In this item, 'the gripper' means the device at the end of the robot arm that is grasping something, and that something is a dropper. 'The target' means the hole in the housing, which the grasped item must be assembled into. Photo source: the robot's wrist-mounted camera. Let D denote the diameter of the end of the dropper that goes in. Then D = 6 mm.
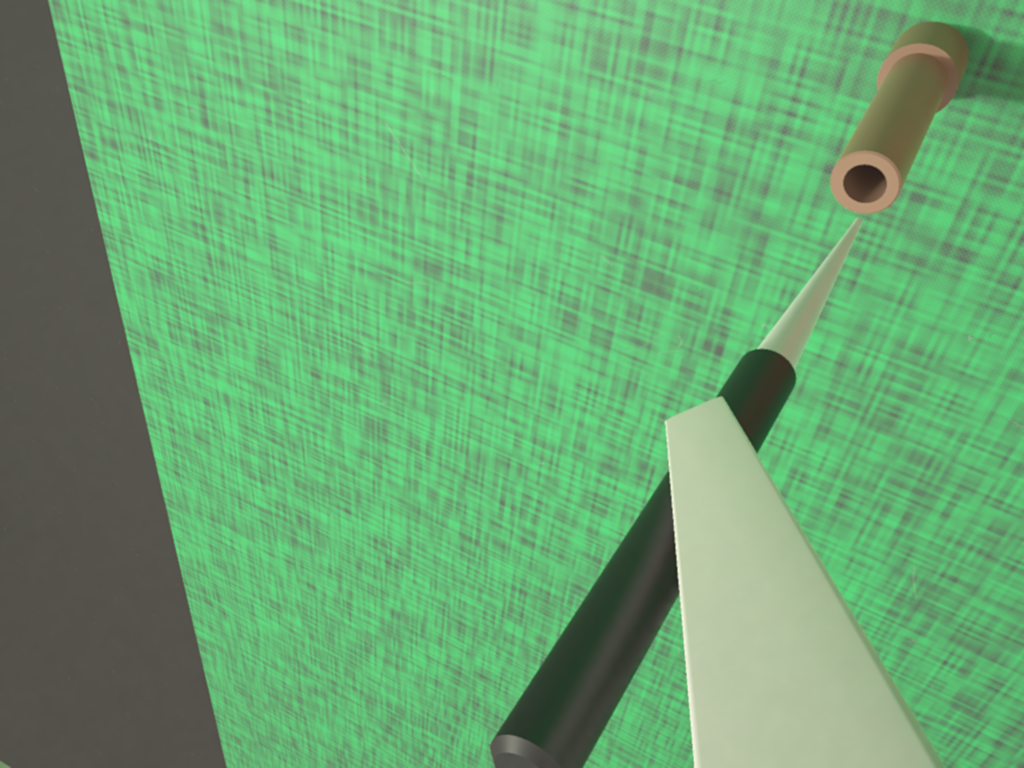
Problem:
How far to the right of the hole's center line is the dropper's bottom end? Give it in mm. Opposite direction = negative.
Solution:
2
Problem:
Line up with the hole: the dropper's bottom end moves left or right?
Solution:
left
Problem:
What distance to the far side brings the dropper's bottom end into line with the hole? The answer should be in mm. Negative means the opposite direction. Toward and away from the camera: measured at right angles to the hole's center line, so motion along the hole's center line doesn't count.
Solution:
2
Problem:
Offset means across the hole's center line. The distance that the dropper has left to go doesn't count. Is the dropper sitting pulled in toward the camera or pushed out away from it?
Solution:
Pulled in toward the camera, 2 mm.
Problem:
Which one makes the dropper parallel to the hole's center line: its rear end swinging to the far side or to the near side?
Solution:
far side
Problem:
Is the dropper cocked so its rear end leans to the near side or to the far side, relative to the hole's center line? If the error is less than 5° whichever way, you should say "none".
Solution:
none
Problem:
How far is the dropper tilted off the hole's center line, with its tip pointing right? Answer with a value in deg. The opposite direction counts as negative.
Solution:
2.3
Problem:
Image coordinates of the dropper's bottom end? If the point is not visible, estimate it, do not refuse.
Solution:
[859, 220]
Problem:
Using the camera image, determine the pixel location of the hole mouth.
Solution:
[864, 183]
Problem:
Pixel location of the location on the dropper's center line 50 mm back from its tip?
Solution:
[767, 372]
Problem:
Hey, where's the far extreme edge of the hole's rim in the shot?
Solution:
[856, 201]
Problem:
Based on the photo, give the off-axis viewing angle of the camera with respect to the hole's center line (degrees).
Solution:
27.8°
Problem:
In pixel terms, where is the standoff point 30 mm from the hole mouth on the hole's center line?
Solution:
[823, 265]
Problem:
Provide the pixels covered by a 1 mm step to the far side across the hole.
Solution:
5.1
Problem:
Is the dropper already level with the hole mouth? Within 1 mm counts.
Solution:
no
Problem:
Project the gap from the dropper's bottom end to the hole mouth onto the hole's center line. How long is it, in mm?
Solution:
15 mm
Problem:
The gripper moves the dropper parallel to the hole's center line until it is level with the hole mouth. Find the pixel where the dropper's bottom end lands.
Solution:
[878, 181]
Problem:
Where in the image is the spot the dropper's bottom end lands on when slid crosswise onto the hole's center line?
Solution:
[844, 223]
